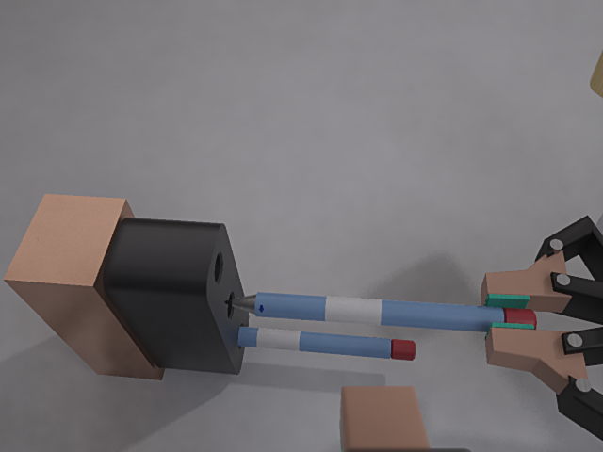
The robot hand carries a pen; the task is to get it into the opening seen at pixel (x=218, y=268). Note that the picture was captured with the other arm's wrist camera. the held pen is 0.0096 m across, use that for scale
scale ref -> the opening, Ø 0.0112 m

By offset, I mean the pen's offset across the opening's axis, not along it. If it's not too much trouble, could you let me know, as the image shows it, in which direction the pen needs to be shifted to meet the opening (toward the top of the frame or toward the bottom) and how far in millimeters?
Toward the top of the frame, 12.9 mm
